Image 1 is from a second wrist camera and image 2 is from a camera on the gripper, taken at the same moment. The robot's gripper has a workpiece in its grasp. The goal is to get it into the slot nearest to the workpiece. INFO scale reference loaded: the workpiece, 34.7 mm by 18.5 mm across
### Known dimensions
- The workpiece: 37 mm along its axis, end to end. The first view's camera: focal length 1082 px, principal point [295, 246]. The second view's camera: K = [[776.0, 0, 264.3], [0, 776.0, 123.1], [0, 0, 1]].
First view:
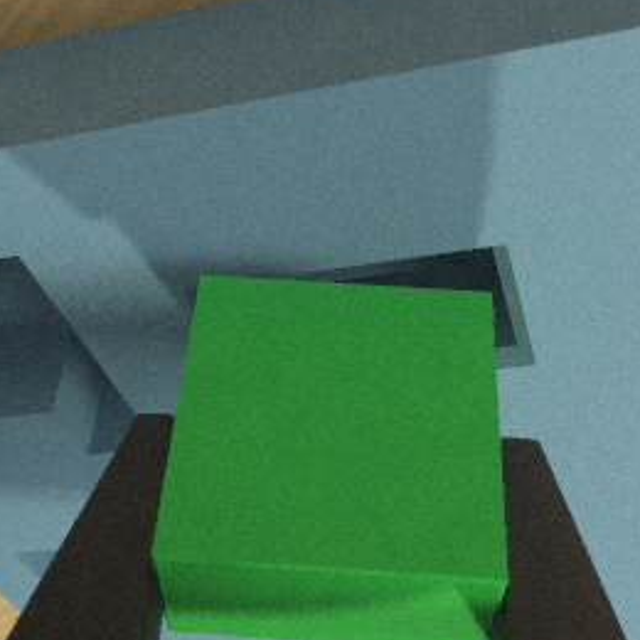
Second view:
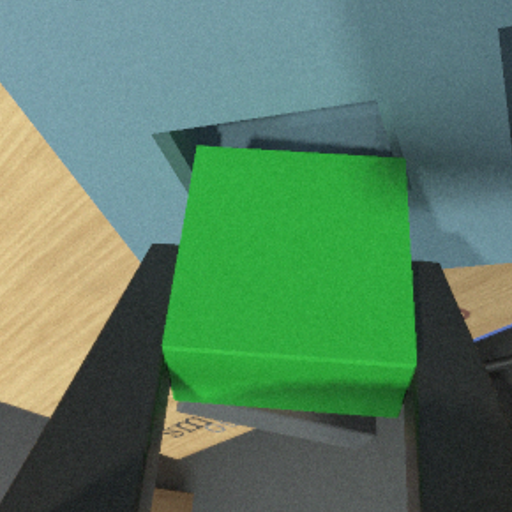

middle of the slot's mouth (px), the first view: [363, 328]
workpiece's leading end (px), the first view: [342, 328]
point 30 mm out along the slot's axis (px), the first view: [354, 545]
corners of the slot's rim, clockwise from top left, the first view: [203, 298], [492, 257], [518, 357], [255, 387]
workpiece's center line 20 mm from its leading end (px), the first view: [334, 468]
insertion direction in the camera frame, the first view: [0.08, -0.75, 0.66]
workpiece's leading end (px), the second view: [298, 183]
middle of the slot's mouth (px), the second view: [284, 162]
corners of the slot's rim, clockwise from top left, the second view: [166, 139], [376, 108], [399, 184], [207, 207]
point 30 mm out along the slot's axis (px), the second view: [272, 319]
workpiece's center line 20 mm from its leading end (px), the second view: [292, 284]
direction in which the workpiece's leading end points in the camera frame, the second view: [0.08, -0.75, 0.66]
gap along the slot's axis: 2 mm
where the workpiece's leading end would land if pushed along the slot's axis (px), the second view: [299, 173]
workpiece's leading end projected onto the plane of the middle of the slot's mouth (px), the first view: [343, 313]
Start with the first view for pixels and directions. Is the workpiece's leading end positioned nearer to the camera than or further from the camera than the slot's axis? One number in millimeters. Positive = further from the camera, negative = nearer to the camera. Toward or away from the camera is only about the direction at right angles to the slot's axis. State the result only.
-3
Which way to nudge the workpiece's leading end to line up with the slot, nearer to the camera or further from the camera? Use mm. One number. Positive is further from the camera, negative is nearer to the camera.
3
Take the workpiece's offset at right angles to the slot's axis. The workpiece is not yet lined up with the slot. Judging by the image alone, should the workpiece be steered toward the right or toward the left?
Toward the right
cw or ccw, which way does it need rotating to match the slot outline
ccw
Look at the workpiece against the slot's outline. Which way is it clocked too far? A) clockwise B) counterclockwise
A
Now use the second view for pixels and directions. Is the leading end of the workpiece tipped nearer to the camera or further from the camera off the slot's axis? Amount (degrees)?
0 degrees
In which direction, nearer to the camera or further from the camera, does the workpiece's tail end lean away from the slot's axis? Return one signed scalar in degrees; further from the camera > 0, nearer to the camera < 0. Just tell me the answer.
0
